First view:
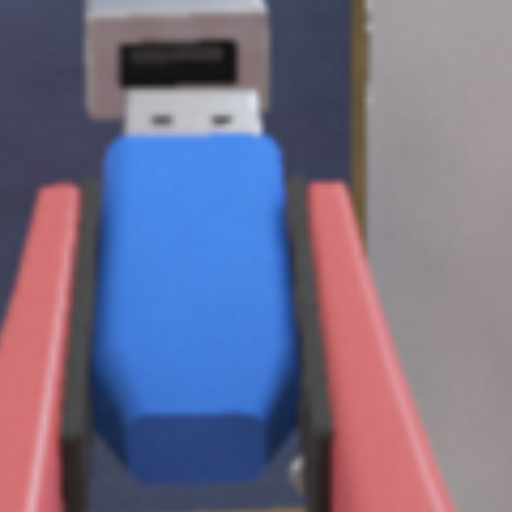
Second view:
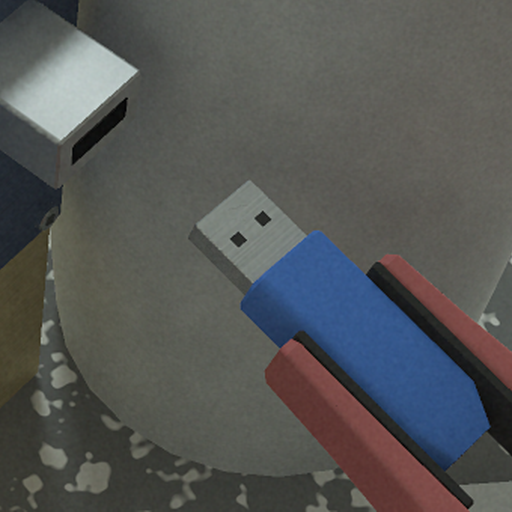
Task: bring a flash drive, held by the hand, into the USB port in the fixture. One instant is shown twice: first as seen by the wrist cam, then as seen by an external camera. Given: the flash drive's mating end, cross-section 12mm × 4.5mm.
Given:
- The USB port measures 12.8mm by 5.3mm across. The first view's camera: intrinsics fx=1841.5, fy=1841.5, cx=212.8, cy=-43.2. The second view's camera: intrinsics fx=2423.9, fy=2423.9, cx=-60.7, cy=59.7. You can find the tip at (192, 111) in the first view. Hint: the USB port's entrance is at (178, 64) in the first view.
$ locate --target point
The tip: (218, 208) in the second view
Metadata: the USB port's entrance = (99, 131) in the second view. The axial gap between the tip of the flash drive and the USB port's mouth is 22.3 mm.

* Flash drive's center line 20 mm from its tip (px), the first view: (193, 227)
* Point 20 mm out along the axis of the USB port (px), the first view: (190, 118)
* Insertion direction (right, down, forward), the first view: [-0.08, -0.20, 0.98]
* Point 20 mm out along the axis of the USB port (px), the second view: (205, 205)
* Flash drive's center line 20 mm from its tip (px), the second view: (317, 307)
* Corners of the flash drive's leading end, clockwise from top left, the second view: (194, 224), (250, 178), (241, 192), (186, 238)
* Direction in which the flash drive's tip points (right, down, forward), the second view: [-0.68, -0.69, 0.27]
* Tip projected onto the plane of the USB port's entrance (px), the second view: (100, 125)
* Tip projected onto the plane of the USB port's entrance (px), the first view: (177, 52)
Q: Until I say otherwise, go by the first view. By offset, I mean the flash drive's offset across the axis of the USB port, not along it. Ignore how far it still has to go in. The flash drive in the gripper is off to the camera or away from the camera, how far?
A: To the camera, 1.3 mm.
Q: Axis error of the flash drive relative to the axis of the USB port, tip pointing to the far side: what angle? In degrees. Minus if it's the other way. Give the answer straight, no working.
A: -12
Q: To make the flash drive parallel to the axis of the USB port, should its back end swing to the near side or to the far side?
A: Near side
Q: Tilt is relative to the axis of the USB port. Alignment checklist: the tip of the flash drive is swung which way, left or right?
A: right
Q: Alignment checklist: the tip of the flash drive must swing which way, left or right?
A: left
